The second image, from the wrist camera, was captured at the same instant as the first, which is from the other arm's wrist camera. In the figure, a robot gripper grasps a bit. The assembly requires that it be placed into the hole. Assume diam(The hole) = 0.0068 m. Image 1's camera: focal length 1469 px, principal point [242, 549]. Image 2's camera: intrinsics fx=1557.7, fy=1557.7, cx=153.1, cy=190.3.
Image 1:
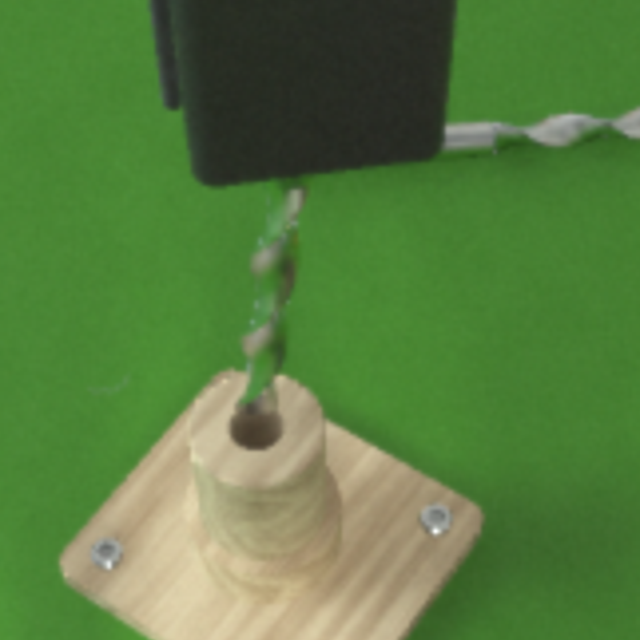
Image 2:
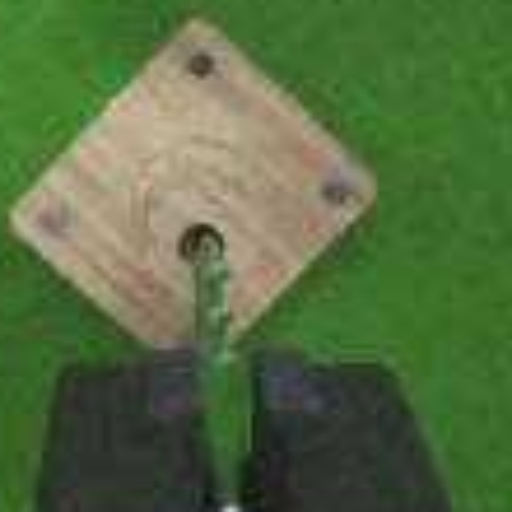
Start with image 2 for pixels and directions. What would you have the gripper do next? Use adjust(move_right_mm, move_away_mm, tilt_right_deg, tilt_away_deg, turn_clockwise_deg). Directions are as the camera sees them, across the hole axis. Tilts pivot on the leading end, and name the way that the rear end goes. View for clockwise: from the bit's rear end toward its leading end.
adjust(-1.1, -0.4, 1, -6, 0)
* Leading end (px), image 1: [255, 405]
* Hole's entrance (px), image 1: [256, 427]
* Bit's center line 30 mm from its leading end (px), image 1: [276, 239]
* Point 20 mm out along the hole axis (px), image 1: [248, 326]
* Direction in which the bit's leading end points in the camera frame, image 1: [-0.06, 0.48, 0.88]
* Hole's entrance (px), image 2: [200, 246]
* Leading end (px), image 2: [210, 253]
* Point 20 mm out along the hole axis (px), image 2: [205, 288]
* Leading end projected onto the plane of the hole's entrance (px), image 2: [209, 248]
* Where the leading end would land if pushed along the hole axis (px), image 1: [256, 418]
